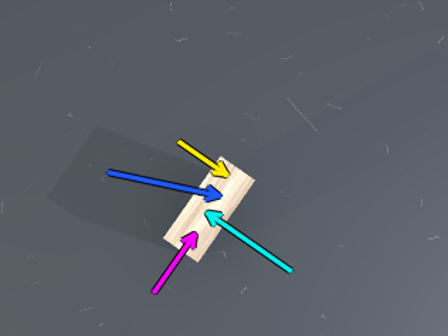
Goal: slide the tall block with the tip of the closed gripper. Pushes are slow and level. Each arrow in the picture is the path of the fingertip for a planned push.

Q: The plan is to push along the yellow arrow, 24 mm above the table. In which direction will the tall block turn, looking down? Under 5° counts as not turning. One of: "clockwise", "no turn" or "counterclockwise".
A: clockwise
